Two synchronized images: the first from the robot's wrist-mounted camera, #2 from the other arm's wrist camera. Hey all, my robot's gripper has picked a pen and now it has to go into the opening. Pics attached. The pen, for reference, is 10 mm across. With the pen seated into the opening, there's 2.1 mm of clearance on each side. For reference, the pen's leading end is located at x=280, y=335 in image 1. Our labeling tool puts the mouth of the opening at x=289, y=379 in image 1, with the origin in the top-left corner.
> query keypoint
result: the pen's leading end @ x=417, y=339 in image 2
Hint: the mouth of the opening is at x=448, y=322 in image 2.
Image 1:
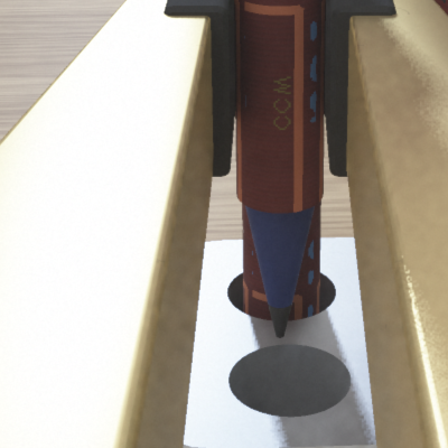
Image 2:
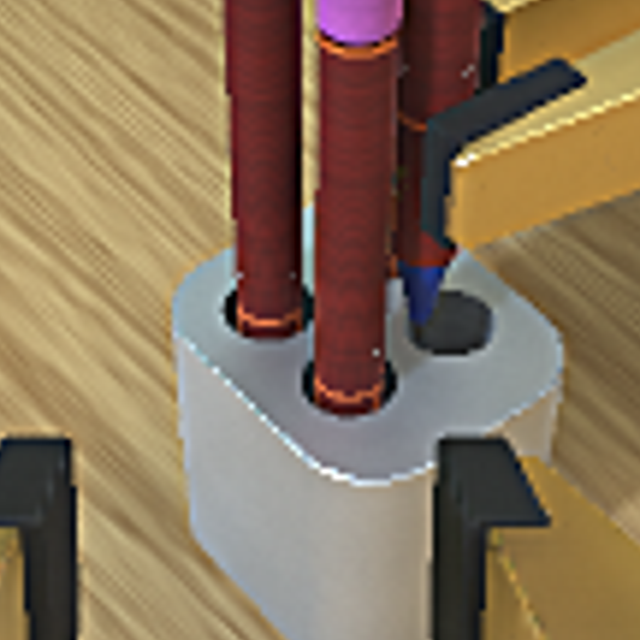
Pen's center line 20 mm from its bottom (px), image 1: x=280, y=184
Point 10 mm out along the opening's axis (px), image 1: x=289, y=303
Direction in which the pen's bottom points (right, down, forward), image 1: [0.00, 0.94, 0.34]
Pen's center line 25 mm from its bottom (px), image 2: x=427, y=209
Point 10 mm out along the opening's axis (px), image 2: x=453, y=273
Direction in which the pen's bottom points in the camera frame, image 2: [0.03, 0.60, 0.80]
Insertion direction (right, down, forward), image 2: [0.03, 0.60, 0.80]
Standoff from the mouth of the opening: 1.4 mm
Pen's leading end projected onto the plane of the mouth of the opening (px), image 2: x=417, y=346
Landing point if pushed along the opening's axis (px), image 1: x=280, y=345

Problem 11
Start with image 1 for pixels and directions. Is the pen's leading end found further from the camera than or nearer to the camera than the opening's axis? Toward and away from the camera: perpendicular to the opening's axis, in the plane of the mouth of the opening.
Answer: Further

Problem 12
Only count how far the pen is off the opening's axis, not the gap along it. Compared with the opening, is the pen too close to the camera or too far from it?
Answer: Too far

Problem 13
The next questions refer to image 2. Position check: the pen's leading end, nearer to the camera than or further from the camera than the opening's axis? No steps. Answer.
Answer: Nearer

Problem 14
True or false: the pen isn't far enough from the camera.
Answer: True
